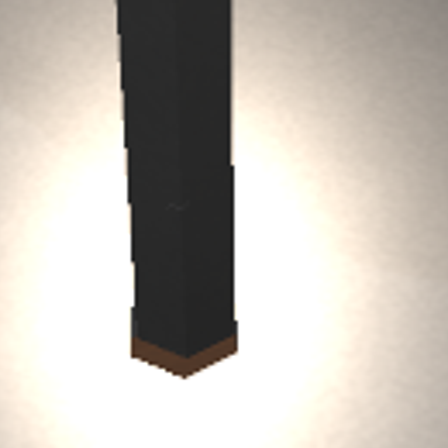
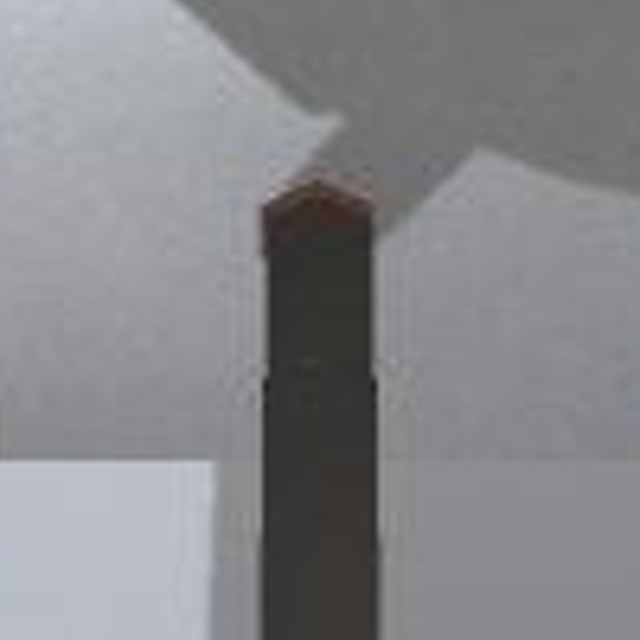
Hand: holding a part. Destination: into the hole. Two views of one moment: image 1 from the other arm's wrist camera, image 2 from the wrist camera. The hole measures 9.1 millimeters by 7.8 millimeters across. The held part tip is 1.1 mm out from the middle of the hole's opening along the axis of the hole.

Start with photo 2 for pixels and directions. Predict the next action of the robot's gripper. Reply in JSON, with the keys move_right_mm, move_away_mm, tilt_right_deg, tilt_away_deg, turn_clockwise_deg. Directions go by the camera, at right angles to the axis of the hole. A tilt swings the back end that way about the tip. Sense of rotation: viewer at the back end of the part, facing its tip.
{"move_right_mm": -0.2, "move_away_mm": 0.3, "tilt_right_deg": 0, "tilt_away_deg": 0, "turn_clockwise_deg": 0}
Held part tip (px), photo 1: (185, 317)
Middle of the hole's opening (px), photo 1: (183, 330)
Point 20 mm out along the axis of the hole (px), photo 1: (176, 139)
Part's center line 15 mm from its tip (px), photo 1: (180, 176)
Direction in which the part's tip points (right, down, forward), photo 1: [-0.02, 0.63, 0.77]
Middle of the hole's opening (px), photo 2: (317, 231)
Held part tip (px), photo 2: (320, 238)
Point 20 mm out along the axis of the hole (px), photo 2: (317, 438)
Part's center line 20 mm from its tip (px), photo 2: (320, 446)
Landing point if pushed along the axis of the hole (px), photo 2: (320, 228)
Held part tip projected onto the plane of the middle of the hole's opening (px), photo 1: (185, 326)
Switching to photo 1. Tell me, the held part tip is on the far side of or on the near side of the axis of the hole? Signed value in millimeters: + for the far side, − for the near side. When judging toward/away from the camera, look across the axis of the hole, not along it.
0.3
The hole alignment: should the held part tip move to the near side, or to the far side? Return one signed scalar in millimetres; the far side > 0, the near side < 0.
-0.3
